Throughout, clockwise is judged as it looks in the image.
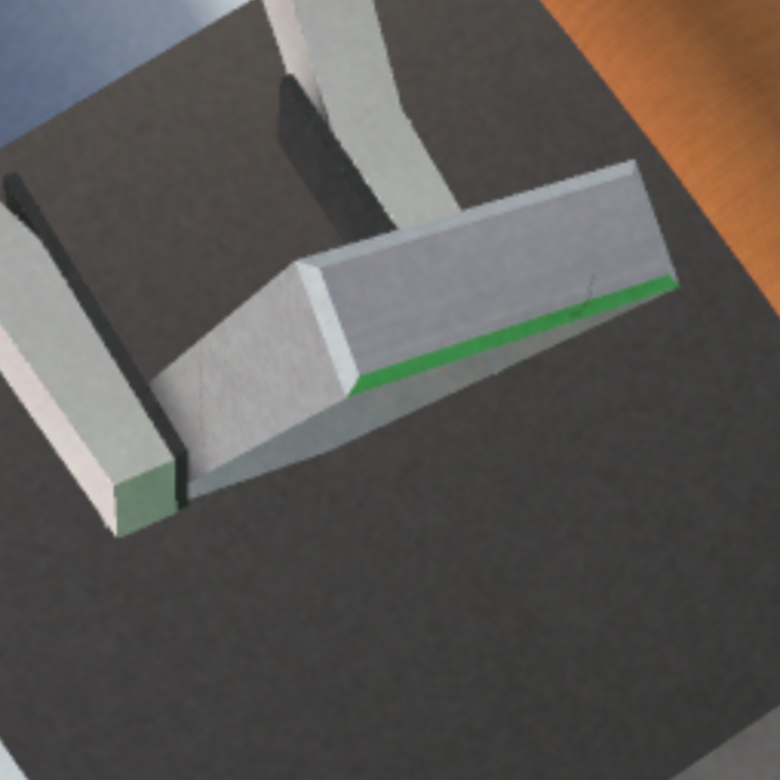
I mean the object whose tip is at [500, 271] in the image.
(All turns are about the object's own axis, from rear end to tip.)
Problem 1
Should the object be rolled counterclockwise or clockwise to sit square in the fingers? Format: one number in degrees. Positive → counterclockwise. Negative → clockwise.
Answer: 5
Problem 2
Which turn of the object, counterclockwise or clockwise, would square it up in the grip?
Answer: counterclockwise
